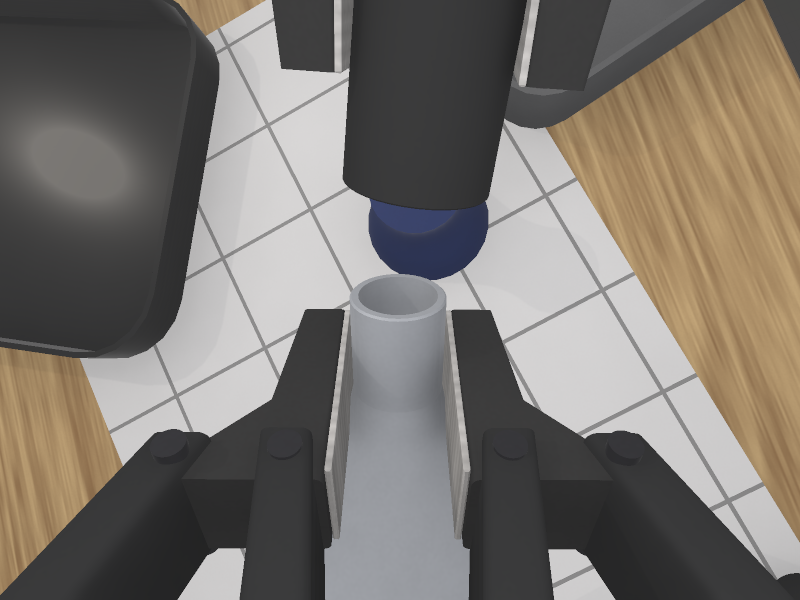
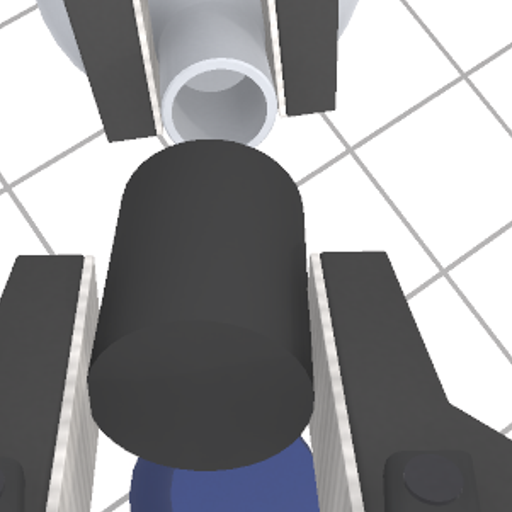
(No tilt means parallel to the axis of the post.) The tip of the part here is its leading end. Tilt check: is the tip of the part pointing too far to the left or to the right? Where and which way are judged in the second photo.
right
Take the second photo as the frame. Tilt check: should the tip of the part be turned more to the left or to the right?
left
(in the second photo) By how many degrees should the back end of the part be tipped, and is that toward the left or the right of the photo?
6.2°, toward the right.
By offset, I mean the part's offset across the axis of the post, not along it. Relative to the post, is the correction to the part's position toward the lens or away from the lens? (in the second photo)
Toward the lens
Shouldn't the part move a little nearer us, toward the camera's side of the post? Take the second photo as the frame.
Yes
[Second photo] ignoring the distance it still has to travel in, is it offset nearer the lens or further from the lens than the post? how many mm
further from the lens, 4.3 mm
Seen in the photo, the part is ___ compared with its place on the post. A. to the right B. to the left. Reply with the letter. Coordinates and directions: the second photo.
B
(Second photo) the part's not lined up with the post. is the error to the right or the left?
to the left
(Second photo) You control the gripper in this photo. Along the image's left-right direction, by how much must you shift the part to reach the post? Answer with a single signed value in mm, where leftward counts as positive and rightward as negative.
-2.6 mm
